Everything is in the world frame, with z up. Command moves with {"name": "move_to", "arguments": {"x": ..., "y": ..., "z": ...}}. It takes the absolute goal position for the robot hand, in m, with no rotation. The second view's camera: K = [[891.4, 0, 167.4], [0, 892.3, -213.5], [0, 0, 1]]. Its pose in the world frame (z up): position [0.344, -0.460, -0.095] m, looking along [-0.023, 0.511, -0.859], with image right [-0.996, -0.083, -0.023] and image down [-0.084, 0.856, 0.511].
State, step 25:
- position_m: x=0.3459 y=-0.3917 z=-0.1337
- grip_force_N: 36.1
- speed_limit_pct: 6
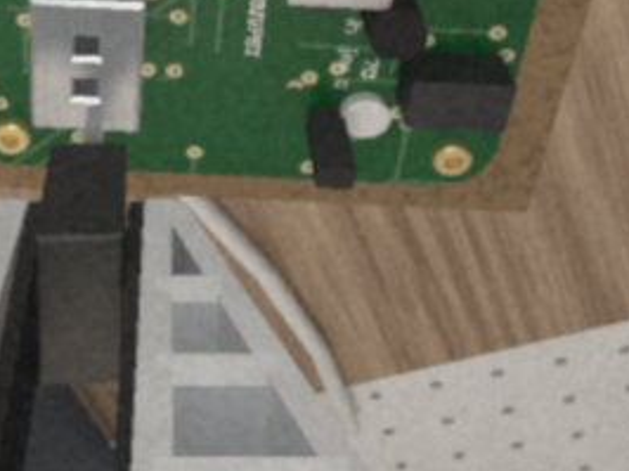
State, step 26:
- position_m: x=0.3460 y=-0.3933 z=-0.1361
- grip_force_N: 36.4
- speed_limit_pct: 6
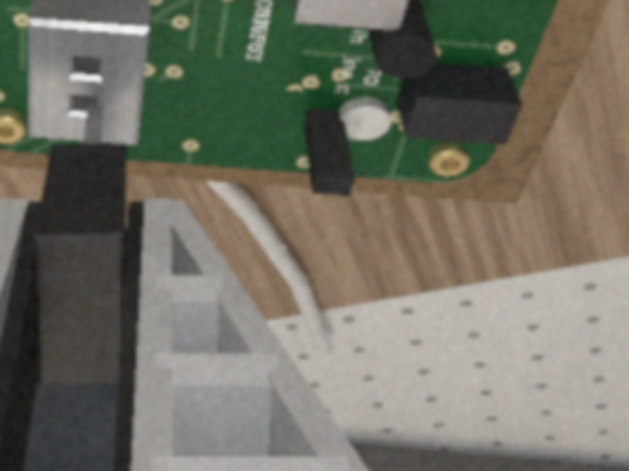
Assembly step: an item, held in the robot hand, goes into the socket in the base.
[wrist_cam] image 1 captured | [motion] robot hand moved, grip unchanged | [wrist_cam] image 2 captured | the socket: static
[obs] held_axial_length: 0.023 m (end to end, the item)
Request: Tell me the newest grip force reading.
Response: 36.4 N
